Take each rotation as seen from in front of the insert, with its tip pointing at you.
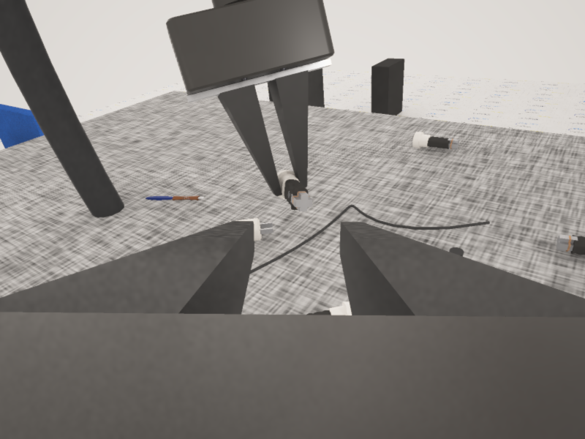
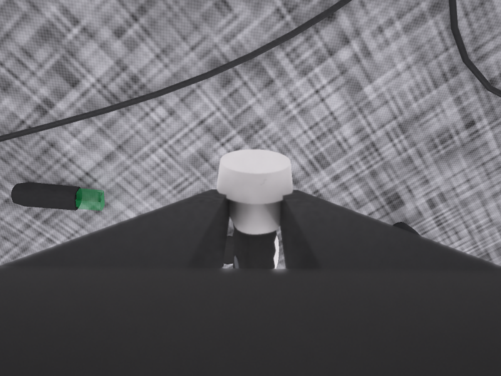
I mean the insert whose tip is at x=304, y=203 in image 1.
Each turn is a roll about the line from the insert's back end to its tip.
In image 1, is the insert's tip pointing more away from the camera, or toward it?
toward

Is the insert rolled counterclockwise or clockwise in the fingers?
clockwise
